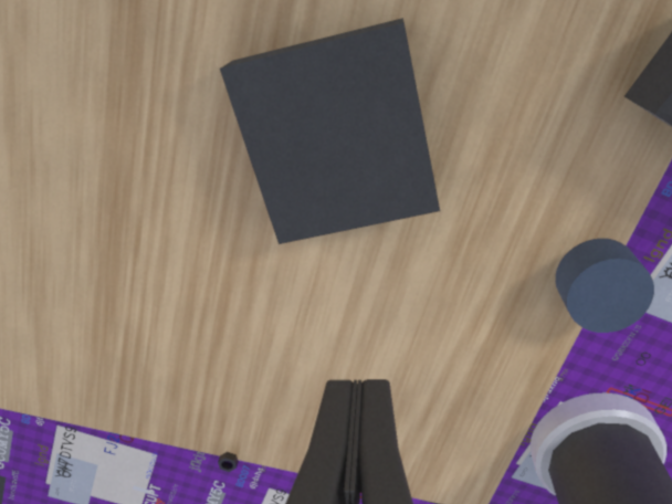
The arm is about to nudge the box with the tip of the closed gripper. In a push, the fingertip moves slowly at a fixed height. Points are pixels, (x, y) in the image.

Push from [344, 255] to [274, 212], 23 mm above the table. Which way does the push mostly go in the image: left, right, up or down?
left

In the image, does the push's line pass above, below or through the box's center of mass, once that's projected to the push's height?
Below it

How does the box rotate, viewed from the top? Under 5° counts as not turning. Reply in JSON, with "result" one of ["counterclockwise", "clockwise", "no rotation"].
{"result": "clockwise"}
